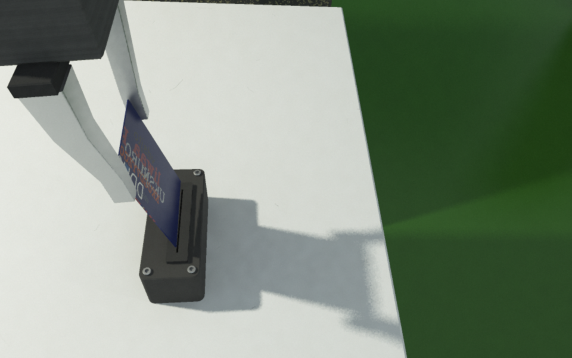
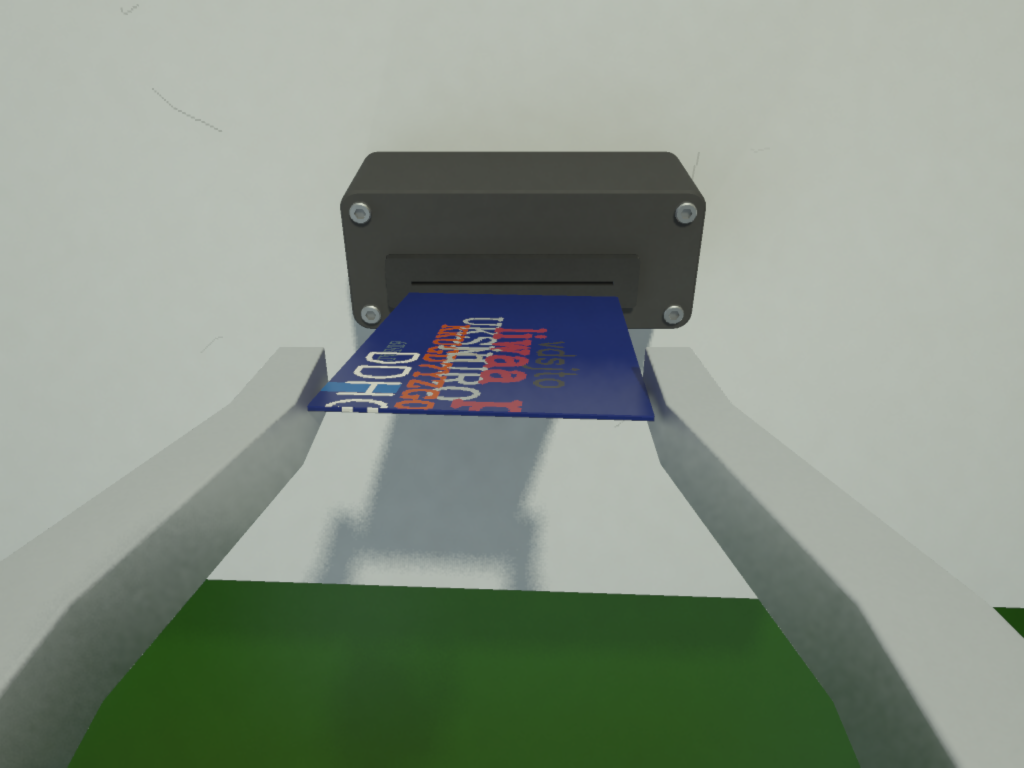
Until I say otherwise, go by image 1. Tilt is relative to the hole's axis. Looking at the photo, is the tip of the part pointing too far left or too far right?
It's pointing too far right.
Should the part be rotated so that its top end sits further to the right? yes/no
yes
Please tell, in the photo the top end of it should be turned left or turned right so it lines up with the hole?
right
